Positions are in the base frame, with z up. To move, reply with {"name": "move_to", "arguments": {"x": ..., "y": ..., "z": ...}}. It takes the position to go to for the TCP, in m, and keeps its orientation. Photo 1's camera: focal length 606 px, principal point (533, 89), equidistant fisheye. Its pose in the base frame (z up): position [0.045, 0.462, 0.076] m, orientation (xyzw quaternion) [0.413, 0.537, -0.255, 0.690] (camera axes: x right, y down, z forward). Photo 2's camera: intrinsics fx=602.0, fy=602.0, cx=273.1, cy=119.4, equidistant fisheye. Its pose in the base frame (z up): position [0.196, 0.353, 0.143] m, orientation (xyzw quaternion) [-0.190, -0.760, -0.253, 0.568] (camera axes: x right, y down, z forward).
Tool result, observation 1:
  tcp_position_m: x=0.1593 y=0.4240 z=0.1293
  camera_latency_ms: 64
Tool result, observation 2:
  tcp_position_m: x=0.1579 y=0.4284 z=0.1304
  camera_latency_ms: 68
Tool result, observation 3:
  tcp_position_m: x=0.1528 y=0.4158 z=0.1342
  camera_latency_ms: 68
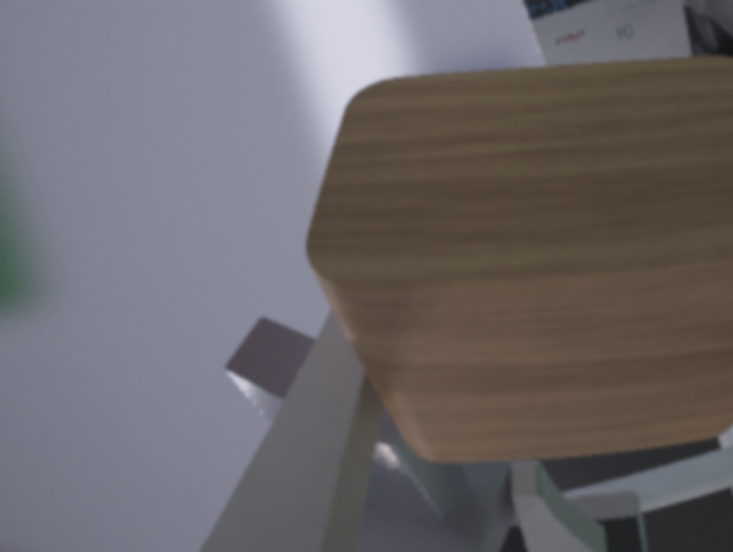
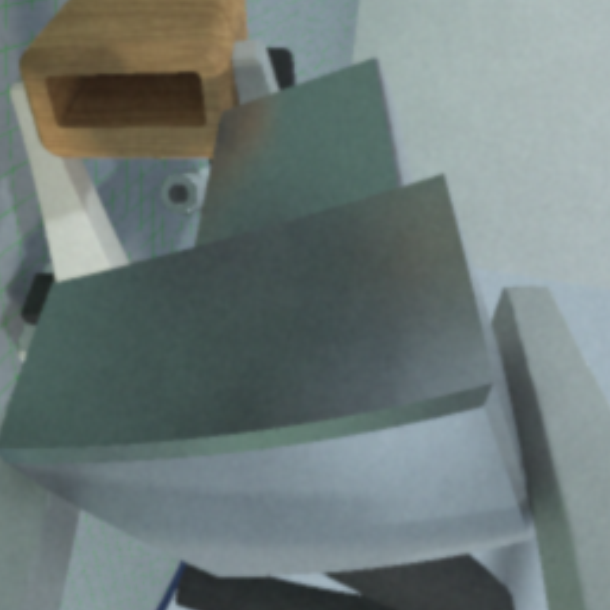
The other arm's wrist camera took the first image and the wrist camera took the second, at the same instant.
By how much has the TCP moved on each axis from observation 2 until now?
x=-0.0051 y=-0.0126 z=0.0038

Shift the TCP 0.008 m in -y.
{"name": "move_to", "arguments": {"x": 0.1528, "y": 0.4078, "z": 0.1342}}

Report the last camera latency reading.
68 ms
